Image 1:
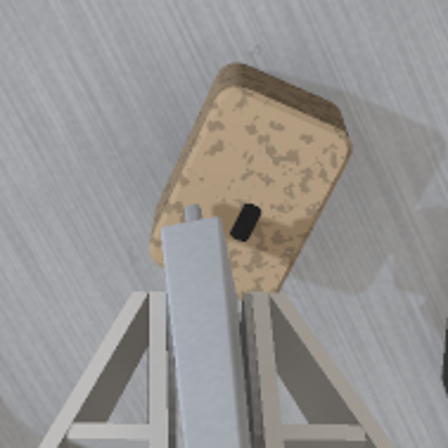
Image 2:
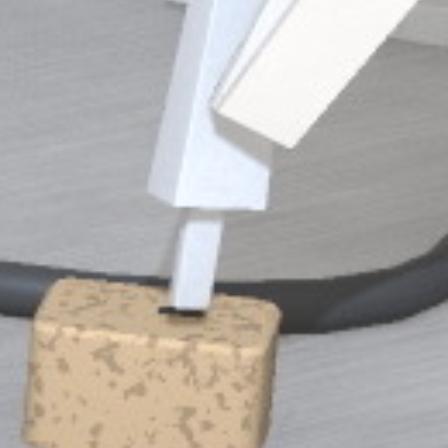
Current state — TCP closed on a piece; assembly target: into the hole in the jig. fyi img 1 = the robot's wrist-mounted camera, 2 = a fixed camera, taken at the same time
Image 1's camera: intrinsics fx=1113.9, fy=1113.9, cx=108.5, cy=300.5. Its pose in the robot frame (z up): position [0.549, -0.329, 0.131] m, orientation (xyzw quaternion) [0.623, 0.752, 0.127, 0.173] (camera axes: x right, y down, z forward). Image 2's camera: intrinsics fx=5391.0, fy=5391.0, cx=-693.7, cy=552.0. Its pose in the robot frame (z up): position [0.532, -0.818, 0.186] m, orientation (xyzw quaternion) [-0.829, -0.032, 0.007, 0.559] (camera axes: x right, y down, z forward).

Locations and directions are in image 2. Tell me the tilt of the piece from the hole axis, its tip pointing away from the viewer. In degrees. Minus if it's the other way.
-6

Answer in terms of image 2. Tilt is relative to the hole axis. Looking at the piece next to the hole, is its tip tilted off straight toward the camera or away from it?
Its tip is tilted off toward the camera.

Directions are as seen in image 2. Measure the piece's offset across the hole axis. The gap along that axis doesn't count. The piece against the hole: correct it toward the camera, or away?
away

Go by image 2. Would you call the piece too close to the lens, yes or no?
Yes

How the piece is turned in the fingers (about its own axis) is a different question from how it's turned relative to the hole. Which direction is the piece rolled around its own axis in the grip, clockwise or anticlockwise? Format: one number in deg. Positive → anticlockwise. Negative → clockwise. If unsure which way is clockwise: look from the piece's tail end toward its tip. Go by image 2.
13

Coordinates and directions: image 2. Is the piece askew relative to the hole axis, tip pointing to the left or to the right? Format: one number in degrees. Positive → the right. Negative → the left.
-4

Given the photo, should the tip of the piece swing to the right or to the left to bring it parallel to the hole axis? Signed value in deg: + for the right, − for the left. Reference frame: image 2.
4

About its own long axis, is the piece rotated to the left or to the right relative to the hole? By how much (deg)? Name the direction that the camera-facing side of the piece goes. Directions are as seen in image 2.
35° right

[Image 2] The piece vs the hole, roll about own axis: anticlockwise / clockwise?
anticlockwise
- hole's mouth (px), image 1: (246, 222)
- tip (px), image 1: (195, 220)
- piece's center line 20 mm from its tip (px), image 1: (204, 312)
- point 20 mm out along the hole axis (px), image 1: (248, 294)
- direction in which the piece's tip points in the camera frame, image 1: [0.02, -0.50, 0.87]
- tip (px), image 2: (188, 305)
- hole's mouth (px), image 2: (181, 312)
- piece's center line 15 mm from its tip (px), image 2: (213, 154)
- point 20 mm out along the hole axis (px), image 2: (199, 115)
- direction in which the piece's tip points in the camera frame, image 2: [-0.12, 0.95, 0.29]
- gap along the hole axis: 3 mm
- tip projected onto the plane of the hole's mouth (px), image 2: (185, 331)
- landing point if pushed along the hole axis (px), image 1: (195, 212)

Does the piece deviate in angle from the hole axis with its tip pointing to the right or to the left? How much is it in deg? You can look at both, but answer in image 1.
4° left

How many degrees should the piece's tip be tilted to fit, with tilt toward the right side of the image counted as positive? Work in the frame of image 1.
4°
